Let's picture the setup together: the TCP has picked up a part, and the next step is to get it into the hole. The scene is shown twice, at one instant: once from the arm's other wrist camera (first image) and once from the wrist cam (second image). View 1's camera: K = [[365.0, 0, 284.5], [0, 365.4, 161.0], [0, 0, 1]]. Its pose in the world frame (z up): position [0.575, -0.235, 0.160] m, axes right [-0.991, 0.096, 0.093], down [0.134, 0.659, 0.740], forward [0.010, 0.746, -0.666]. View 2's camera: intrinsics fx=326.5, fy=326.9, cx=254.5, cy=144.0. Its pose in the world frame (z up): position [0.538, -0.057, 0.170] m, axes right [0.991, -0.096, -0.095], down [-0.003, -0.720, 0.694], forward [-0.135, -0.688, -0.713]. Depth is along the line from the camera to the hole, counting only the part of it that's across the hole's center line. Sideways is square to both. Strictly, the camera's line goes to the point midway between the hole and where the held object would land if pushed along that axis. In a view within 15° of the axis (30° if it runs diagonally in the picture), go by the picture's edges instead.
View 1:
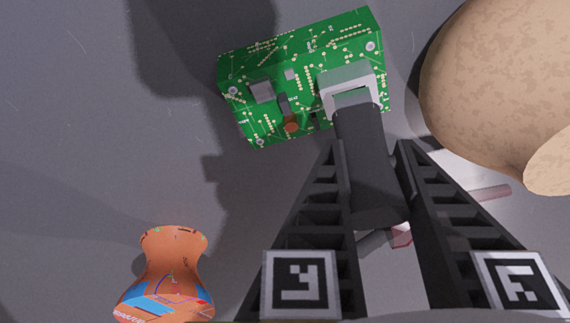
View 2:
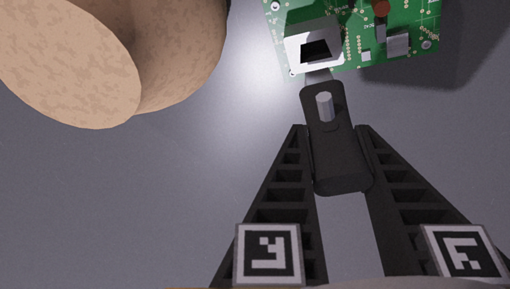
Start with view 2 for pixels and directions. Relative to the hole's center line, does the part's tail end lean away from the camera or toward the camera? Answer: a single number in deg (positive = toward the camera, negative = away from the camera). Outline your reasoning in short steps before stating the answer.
Tip at (318, 77)
50 mm back along its center line: (337, 163)
If it were straight, that would be at (324, 159)
The difference has a component of 5.1 px away from the camera
At about 2.03 px/mm, that's 5.1 / 2.03 = 2.5 mm
Its tail end leans asin(2.5 / 50) = 3° that way, so its tip points toward the camera
So: -3

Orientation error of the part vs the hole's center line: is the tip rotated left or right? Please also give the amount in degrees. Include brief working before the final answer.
Tip at (318, 77)
50 mm back along its center line: (337, 163)
If it were straight, that would be at (324, 159)
The difference has a component of 13.2 px right
At about 3.06 px/mm, that's 13.2 / 3.06 = 4.3 mm
Its tail end leans asin(4.3 / 50) = 5° that way, so its tip points left
So: Left, 5°

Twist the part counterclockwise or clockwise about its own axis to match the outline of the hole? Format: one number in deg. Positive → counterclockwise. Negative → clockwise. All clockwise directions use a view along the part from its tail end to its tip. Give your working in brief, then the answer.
Across its tip, its midline runs from (303, 81) to (333, 74)
Matched to the hole, that would run from (303, 81) to (333, 73)
So it's rolled about 1° clockwise
So: 1

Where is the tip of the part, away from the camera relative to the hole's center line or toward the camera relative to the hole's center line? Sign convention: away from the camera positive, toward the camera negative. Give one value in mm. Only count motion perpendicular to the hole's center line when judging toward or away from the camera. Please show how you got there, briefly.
View 2: tip at (318, 77), hole at (314, 51)
View 1: tip at (352, 98), hole at (350, 98)
Let g be the gap along the axis, d the offset away from view 2's camera, and s the offset to the right in view 2
s ≈ 0.8 mm
In view 2 it looks 11.4 mm out along the axis: 0.48 g + 0.88 d = 11.4
In view 1 it looks 0.5 mm out along the axis: 0.66 g - 0.74 d - 0.14 s = 0.5
Solving: g = 9.6 mm, d = 7.7 mm
So: 7.7
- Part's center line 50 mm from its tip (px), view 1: (372, 195)
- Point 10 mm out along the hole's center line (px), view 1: (355, 113)
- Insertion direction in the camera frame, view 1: [-0.09, -0.74, 0.67]
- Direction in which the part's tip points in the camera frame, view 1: [0.00, -0.72, 0.69]
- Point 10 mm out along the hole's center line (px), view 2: (314, 62)
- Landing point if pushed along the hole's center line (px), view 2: (317, 66)
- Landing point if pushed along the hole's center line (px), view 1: (347, 84)
